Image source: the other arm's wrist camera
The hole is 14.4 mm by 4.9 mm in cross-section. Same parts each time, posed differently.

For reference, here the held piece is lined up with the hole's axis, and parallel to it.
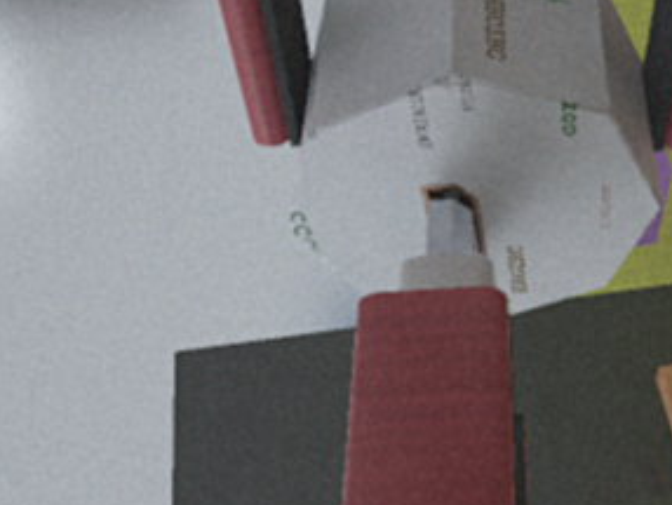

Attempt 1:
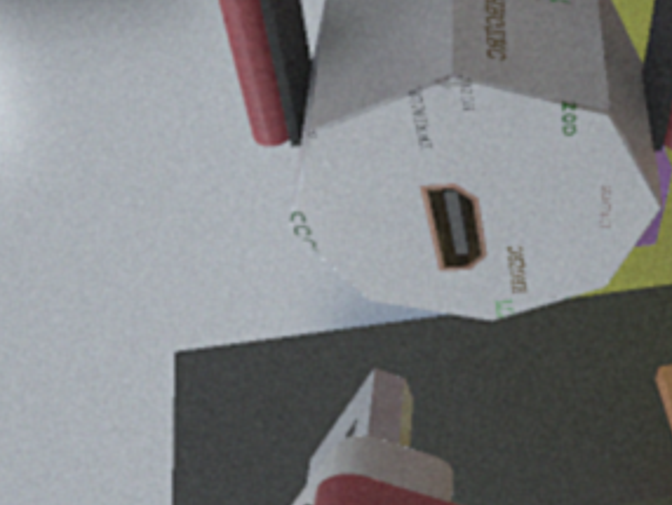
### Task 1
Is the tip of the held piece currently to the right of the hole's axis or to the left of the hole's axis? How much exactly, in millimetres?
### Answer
left, 8 mm

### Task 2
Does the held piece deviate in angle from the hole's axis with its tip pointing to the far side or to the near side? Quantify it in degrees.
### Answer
far side, 12.6°

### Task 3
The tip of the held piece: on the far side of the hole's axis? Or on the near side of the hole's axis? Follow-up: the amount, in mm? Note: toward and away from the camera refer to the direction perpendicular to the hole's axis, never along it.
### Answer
near side, 9 mm
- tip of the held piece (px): (365, 421)

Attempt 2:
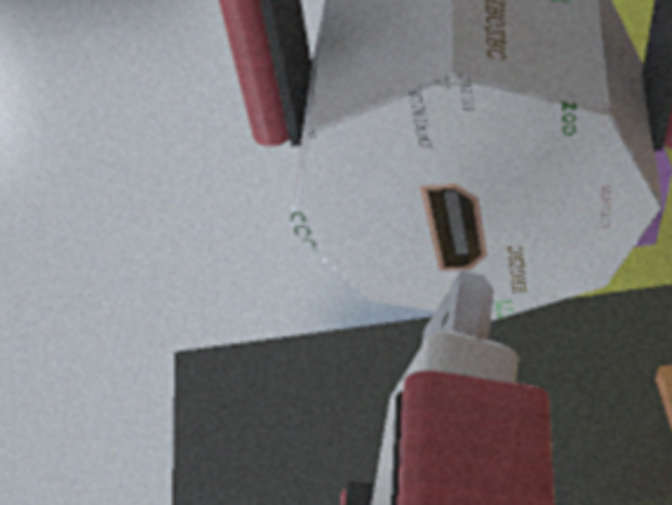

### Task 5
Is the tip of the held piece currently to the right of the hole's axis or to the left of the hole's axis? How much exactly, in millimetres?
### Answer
right, 1 mm

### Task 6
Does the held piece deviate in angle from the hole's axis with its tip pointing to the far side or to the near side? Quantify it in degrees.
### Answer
near side, 2.4°

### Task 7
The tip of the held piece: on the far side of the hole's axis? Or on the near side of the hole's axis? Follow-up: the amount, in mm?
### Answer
far side, 3 mm
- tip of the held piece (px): (461, 304)

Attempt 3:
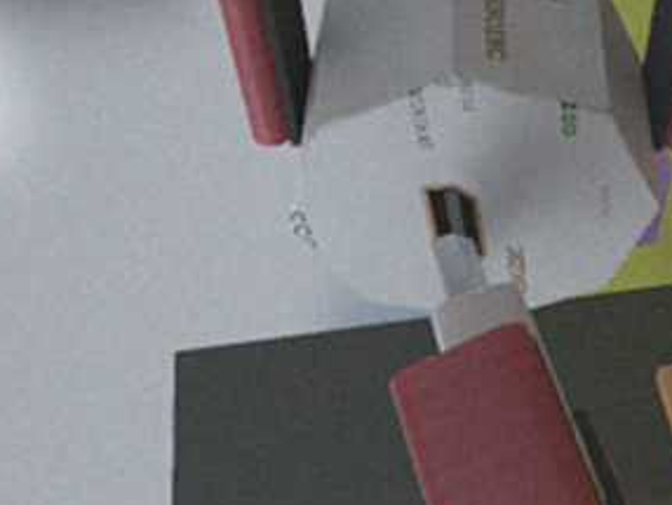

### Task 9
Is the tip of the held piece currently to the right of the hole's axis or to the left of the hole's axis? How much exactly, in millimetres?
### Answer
0 mm

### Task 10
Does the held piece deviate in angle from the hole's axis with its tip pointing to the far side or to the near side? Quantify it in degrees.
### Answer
near side, 1.6°

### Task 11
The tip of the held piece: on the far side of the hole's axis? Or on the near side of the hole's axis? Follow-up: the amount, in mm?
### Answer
far side, 2 mm
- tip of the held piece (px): (457, 268)

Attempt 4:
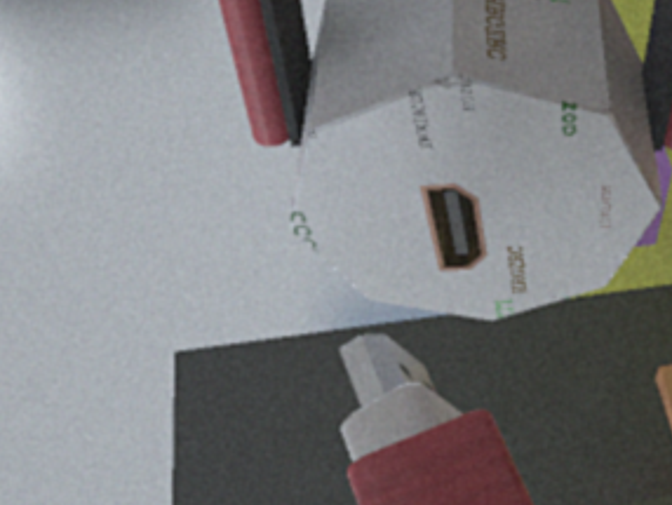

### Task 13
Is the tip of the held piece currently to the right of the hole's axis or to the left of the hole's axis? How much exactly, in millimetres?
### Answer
left, 7 mm

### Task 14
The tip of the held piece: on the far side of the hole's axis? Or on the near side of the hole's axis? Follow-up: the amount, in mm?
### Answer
far side, 6 mm
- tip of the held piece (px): (387, 359)

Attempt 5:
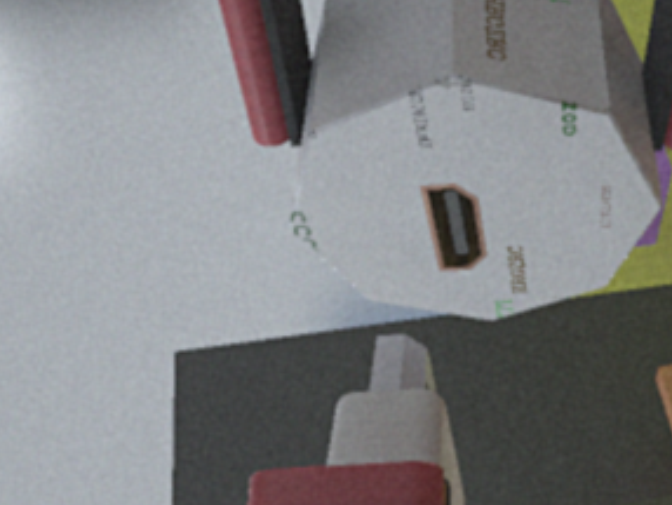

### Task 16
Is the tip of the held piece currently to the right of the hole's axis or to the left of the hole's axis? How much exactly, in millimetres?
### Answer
left, 4 mm

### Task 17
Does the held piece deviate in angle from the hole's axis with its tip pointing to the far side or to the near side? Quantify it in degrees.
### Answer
far side, 11.8°

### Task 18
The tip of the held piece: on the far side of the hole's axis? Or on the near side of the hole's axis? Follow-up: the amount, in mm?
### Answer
near side, 1 mm
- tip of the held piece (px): (412, 381)

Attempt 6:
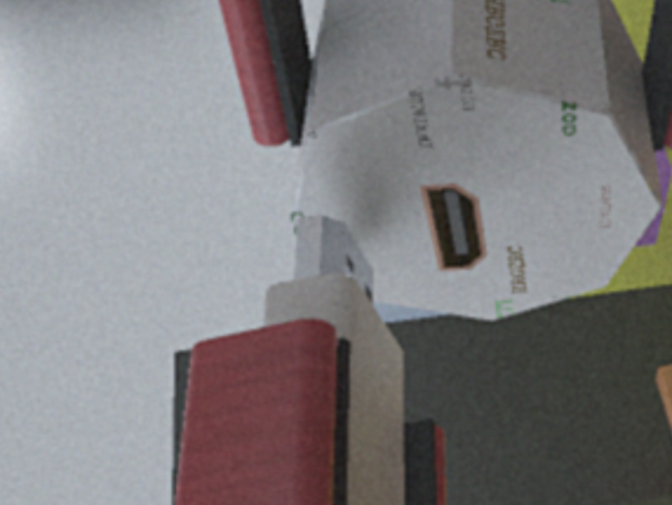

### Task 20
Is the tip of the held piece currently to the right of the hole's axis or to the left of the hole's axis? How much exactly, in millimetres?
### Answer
left, 13 mm

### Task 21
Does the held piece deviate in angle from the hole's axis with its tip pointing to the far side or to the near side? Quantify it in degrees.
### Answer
near side, 4.1°
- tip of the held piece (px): (340, 249)
